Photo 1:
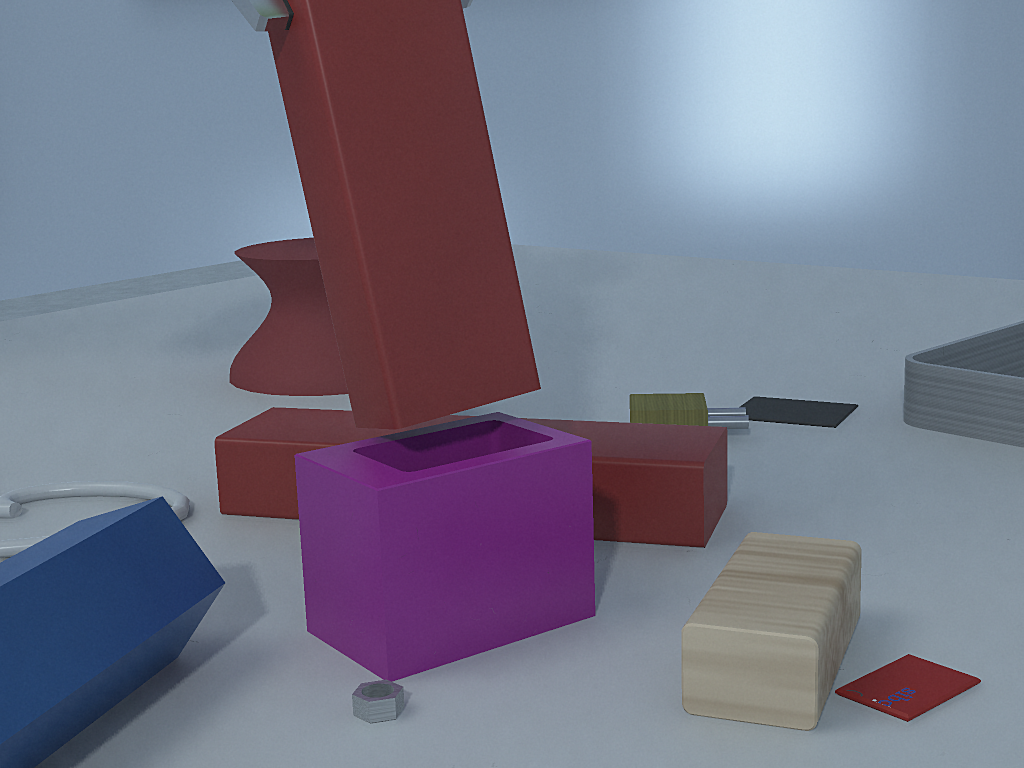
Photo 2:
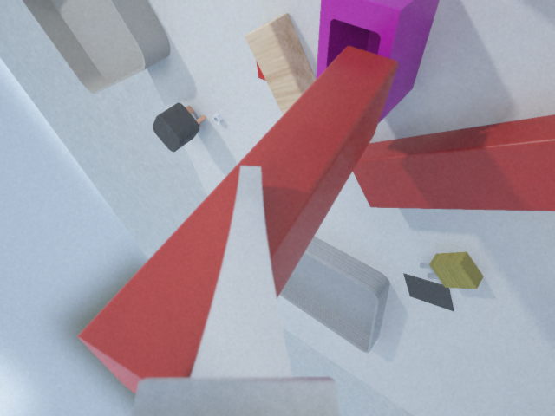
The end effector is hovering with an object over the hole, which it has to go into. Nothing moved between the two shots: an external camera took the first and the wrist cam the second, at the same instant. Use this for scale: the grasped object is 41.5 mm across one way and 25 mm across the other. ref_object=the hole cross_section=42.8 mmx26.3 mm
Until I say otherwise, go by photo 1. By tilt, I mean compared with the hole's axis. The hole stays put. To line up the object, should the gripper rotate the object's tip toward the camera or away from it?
Rotate the tip 6.8° away from the camera.
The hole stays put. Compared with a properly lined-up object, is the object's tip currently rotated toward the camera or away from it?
The tip is rotated 6.8° toward the camera.
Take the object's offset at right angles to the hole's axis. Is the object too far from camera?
Yes
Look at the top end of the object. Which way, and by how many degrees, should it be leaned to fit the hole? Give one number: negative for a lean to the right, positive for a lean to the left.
-9.4°
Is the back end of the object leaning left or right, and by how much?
Left, 9.4°
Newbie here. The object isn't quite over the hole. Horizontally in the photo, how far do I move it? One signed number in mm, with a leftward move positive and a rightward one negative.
-0.9 mm
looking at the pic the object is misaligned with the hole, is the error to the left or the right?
to the left
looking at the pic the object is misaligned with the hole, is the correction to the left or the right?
to the right
